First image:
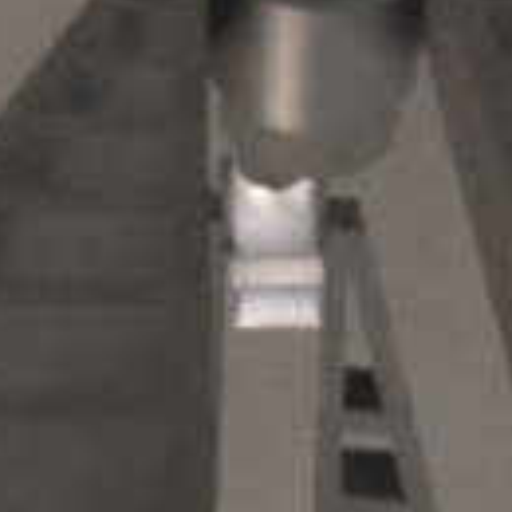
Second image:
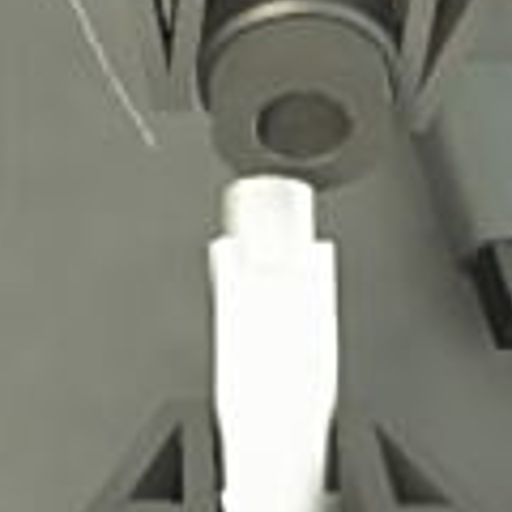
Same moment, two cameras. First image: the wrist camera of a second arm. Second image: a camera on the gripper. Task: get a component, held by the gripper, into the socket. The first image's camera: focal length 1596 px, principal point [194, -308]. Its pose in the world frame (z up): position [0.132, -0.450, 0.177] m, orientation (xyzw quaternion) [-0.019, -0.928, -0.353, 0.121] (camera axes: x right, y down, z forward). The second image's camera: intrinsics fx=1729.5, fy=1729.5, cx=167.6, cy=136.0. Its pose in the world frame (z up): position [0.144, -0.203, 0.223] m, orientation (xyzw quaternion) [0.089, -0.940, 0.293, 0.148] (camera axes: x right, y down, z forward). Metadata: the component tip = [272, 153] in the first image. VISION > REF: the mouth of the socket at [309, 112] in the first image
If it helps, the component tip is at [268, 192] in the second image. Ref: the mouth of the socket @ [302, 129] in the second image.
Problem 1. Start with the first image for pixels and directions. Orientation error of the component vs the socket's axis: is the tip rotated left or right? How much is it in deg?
left, 1°

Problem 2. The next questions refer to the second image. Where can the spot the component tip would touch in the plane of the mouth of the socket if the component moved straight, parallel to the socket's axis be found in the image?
[266, 139]

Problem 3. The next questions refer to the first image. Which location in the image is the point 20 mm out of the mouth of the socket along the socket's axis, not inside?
[302, 246]

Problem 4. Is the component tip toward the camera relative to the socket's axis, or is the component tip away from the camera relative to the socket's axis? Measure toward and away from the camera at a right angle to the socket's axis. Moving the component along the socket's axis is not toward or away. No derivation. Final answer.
away

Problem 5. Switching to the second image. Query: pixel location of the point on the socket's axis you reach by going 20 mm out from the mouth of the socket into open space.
[311, 273]

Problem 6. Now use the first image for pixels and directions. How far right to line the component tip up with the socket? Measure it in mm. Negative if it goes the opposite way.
3.6

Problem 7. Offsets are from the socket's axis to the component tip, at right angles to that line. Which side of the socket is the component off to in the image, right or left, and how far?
Left, 3.6 mm

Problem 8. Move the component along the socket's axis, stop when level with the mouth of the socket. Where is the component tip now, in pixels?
[274, 100]

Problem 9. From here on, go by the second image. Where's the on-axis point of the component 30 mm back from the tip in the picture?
[274, 491]

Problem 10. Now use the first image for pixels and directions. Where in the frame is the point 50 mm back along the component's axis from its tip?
[276, 282]

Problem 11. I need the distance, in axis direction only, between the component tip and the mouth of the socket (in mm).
7.7 mm

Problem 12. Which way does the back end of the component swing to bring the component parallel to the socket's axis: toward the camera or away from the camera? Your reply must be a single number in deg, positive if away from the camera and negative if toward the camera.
-25

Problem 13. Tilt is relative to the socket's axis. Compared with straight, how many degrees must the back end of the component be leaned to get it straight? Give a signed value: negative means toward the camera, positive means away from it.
-25°

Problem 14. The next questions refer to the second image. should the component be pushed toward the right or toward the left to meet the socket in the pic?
toward the right

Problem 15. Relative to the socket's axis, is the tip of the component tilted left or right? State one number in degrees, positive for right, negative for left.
2

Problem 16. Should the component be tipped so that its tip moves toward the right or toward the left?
Its tip should move toward the left.

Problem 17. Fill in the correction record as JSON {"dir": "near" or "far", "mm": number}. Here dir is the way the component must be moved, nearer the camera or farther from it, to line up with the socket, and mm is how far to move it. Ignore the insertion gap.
{"dir": "near", "mm": 1.1}
